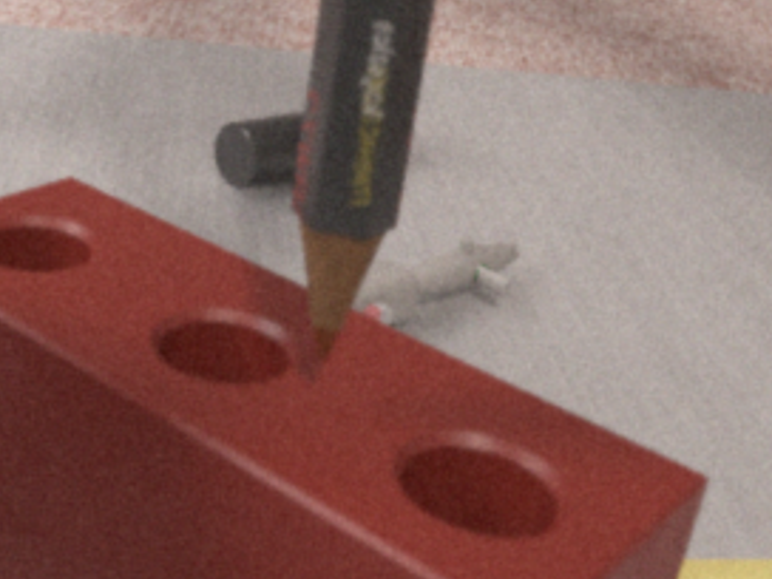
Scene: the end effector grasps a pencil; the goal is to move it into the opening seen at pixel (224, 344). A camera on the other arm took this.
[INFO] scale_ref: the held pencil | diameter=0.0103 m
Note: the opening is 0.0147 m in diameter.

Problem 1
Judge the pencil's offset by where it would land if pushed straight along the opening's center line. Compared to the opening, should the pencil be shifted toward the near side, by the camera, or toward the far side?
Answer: Toward the far side, 9.5 mm.
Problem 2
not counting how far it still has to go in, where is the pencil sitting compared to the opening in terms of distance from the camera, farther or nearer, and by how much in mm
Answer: nearer, 9.5 mm
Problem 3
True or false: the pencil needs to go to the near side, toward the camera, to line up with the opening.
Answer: False
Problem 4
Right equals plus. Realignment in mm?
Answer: -10.3 mm
